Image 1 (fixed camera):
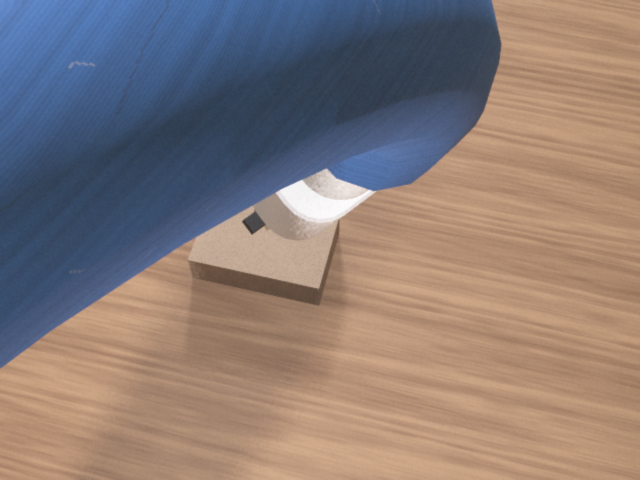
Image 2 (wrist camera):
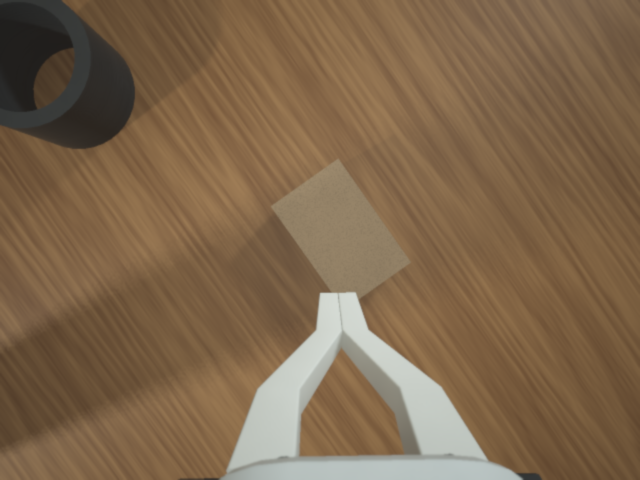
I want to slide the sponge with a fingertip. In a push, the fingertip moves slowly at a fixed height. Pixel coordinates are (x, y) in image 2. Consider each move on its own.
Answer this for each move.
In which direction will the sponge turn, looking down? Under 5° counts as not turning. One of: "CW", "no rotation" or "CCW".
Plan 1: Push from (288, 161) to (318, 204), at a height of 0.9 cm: no rotation
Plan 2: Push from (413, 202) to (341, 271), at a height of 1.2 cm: CW
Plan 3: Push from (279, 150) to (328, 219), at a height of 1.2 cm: no rotation
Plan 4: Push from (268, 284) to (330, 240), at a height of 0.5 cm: no rotation
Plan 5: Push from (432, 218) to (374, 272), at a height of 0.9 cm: CW
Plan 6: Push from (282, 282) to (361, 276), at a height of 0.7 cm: CCW
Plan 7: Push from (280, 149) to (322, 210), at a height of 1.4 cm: no rotation
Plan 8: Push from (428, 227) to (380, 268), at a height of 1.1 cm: CW
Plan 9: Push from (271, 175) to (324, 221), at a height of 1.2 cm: no rotation
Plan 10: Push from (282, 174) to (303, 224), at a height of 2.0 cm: CCW
